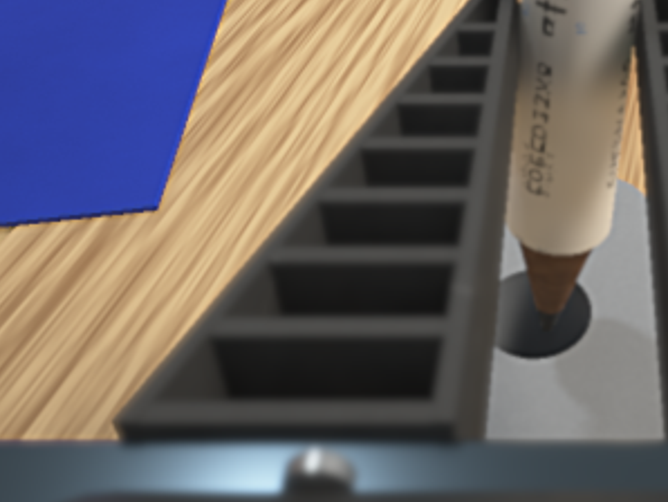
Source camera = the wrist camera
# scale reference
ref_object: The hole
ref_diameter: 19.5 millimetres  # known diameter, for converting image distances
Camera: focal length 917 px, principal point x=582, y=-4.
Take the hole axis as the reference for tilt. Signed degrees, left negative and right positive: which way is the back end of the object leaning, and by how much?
+6°

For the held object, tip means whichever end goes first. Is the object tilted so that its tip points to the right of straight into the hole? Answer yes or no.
no

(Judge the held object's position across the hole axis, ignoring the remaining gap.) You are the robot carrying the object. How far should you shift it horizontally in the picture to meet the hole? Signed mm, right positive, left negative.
-1.8 mm

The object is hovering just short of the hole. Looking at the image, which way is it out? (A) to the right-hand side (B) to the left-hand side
A

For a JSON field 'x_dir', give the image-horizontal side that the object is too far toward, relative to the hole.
right

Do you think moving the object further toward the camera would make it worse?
Yes

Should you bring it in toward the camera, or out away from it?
Out away from it

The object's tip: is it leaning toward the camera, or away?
toward

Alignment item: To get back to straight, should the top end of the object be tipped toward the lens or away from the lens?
The top end should be tipped 6° toward the lens.
